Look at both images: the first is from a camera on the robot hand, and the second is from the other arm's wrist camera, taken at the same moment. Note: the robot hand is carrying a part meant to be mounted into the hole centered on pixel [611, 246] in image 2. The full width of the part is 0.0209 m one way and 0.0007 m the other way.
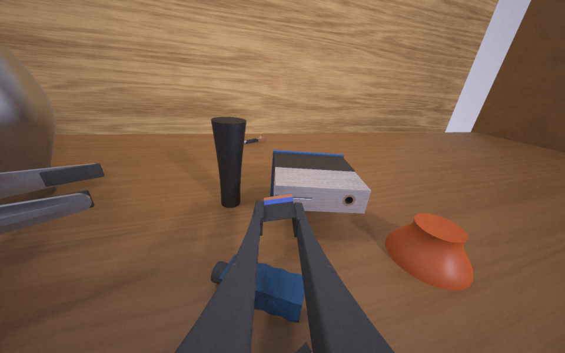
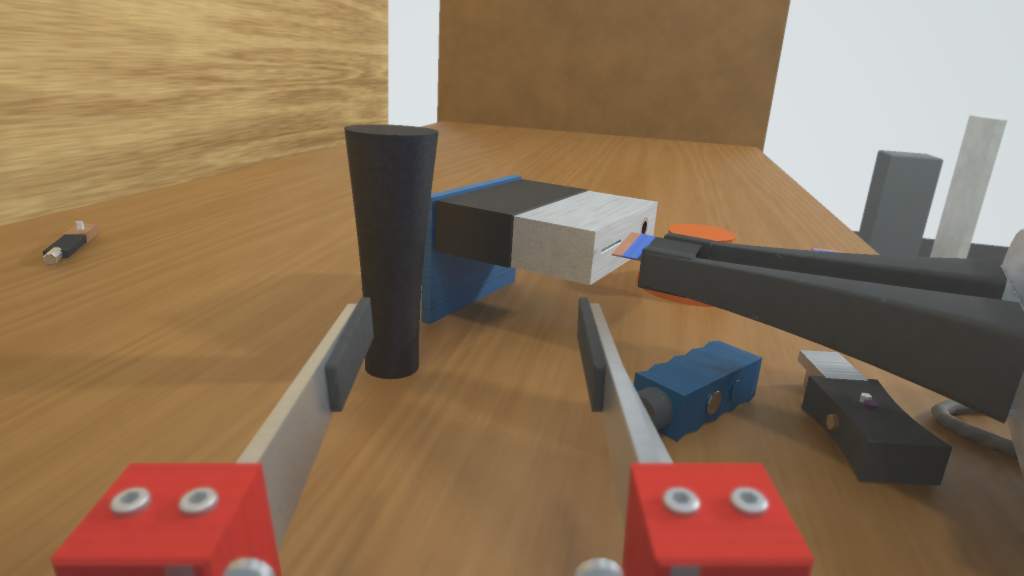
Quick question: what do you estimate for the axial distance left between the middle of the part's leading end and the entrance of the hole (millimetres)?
10.6 mm
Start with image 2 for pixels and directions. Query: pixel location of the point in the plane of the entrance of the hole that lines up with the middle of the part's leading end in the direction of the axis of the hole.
(596, 238)
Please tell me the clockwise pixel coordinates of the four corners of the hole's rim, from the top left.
(601, 250), (620, 239), (620, 242), (601, 253)
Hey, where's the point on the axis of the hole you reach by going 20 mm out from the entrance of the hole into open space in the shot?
(657, 255)
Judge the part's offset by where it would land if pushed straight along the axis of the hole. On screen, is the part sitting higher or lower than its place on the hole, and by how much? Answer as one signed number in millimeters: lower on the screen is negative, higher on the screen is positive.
+1.9 mm
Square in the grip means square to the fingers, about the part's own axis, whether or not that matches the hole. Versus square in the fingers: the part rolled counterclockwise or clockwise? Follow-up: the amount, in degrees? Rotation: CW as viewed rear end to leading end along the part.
counterclockwise, 12°
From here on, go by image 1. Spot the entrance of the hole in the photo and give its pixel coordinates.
(299, 197)
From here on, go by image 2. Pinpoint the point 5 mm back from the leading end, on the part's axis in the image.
(634, 245)
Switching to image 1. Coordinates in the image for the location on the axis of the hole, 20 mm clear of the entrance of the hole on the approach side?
(302, 212)
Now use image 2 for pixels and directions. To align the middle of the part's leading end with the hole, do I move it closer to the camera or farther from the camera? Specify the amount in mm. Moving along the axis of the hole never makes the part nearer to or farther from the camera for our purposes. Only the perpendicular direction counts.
farther, 19.0 mm
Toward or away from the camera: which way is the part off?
Toward the camera
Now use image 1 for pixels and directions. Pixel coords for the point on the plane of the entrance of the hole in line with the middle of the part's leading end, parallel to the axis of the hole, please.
(277, 189)
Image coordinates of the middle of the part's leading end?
(278, 196)
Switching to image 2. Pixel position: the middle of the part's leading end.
(621, 243)
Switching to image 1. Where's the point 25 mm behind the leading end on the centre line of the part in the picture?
(279, 216)
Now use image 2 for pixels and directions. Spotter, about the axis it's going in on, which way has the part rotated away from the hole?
Counterclockwise
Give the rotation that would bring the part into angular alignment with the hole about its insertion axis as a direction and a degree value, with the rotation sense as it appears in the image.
clockwise 12 deg
